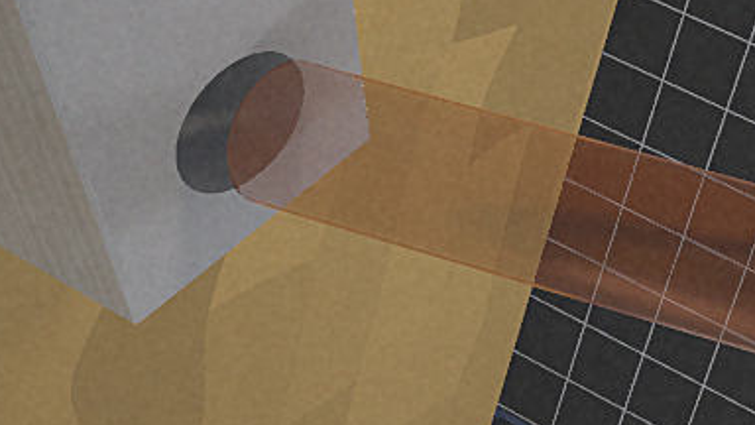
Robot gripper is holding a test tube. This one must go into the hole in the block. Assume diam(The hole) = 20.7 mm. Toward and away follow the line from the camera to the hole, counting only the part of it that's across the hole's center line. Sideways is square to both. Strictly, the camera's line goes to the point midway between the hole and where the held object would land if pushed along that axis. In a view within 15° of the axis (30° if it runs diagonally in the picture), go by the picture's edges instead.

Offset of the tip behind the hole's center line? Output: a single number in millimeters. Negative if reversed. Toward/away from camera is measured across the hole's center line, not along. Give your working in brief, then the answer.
Tip at [276, 129], hole at [243, 122]
Gap along the axis ≈ 4.3 mm
Pushed straight in, it lands at [251, 116]
Its miss has a component of 2.8 px away from the viewer
Scale that way ≈ 4.83 px/mm
Offset = 2.8 / 4.83 = 0.6 mm
So: 0.6

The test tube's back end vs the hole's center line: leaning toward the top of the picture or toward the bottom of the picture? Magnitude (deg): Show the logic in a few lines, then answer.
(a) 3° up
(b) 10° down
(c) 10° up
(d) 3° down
Tip at [276, 129]
50 mm back along its center line: [625, 229]
If it were straight, that would be at [596, 294]
The difference has a component of 71.1 px toward the top of the picture
At about 8.28 px/mm, that's 71.1 / 8.28 = 8.6 mm
Its back end leans asin(8.6 / 50) = 10° that way, so its tip points toward the bottom of the picture
So: c
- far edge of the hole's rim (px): [285, 144]
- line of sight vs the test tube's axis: 55°
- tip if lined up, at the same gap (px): [269, 136]
